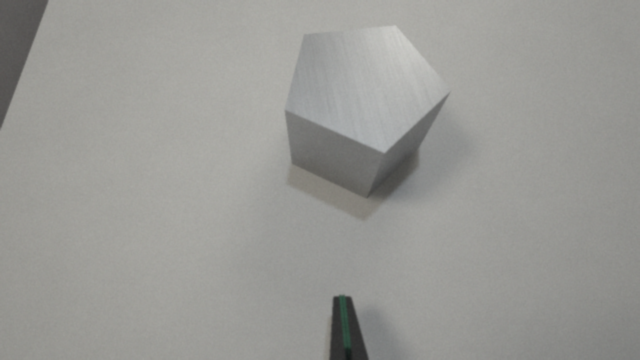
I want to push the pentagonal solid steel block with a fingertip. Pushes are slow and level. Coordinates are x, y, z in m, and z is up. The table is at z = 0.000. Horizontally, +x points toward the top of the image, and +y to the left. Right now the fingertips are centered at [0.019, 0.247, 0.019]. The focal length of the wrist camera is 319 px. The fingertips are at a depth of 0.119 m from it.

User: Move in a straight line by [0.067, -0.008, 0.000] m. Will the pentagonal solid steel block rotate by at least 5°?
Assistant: No.

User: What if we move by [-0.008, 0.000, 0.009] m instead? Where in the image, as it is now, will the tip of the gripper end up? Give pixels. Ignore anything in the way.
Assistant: [344, 324]

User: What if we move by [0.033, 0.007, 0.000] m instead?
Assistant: [322, 217]

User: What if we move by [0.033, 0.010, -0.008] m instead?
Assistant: [316, 224]
